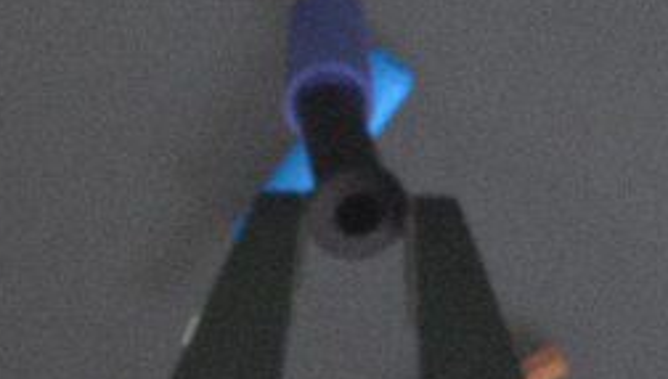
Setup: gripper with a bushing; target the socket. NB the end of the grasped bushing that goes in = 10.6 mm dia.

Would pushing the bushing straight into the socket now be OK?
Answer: Not yet. Swing the bushing's tail end 6.5° left, pivoting on its leading end. Then guide it straight in.
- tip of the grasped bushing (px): (329, 111)
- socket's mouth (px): (329, 105)
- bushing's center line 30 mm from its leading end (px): (356, 205)
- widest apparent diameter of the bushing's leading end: 65 px
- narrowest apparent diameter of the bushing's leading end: 58 px
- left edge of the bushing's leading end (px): (297, 113)
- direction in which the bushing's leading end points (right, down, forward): [-0.17, -0.32, 0.93]
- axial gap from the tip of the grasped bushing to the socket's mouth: 3.1 mm
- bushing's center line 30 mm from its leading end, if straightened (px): (331, 203)
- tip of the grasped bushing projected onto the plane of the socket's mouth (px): (329, 103)
